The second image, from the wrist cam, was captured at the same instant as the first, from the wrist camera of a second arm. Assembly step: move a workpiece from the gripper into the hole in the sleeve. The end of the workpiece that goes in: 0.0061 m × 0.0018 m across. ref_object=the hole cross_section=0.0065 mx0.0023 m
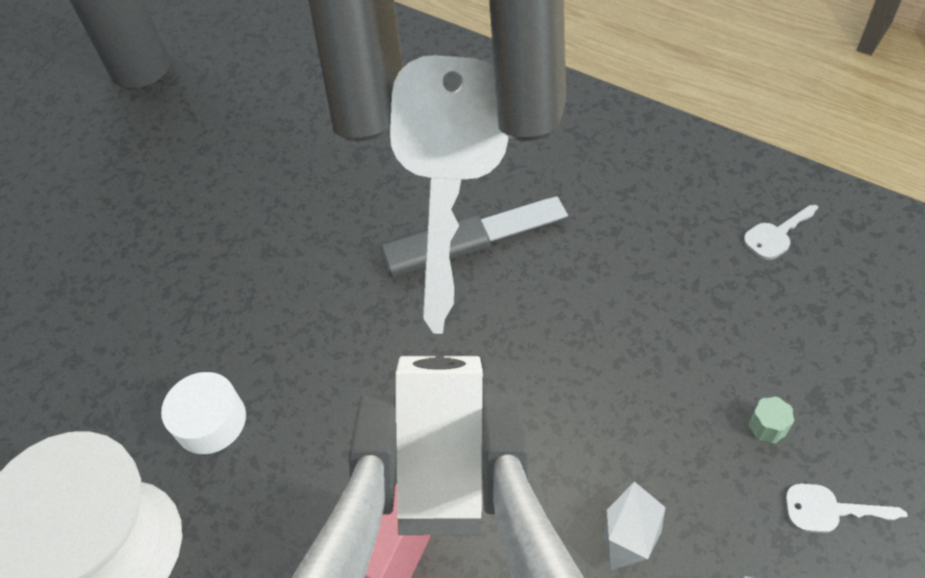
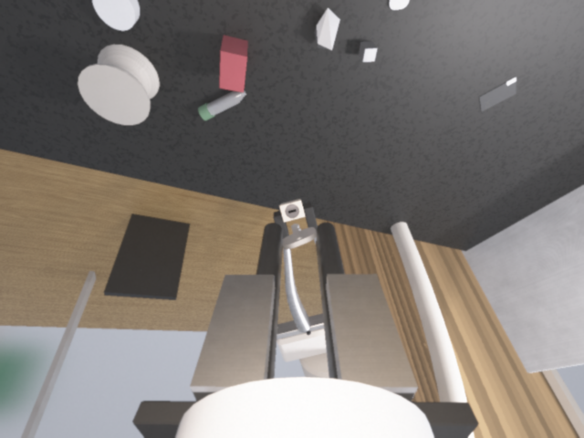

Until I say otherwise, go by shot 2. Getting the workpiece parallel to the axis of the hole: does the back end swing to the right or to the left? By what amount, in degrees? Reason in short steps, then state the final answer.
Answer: Tip at (294, 224)
50 mm back along its center line: (300, 240)
If it were straight, that would be at (294, 236)
The difference has a component of 6.0 px to the right
At about 1.65 px/mm, that's 6.0 / 1.65 = 3.6 mm
Its back end leans asin(3.6 / 50) = 4° that way, so its tip points to the left
So: left, 4°

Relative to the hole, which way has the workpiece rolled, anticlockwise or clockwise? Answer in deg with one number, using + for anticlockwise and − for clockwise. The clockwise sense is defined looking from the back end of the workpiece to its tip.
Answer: 7

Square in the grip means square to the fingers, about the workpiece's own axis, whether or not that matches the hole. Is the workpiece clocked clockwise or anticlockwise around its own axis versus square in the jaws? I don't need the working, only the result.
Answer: anticlockwise

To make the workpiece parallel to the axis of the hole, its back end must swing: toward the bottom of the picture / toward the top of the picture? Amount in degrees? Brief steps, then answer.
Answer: Tip at (294, 224)
50 mm back along its center line: (300, 240)
If it were straight, that would be at (294, 236)
The difference has a component of 4.2 px toward the bottom of the picture
At about 1.62 px/mm, that's 4.2 / 1.62 = 2.6 mm
Its back end leans asin(2.6 / 50) = 3° that way, so its tip points toward the top of the picture
So: up, 3°

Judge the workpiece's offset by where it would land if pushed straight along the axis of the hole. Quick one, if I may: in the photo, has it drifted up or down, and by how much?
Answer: Down, 10.0 mm

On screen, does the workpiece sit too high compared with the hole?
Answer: No
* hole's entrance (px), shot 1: (439, 363)
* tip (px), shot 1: (437, 331)
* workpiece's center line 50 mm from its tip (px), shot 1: (451, 82)
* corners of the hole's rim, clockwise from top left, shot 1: (424, 362), (454, 362), (454, 364), (424, 364)
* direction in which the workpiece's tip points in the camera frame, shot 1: [-0.06, 0.97, 0.21]
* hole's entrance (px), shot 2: (292, 211)
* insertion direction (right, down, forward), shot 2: [0.02, -0.12, 0.99]
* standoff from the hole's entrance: 9.2 mm
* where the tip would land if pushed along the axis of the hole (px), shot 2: (295, 223)
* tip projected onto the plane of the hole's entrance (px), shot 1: (437, 375)

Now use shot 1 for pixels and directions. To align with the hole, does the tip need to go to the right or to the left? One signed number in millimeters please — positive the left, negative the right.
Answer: -0.4
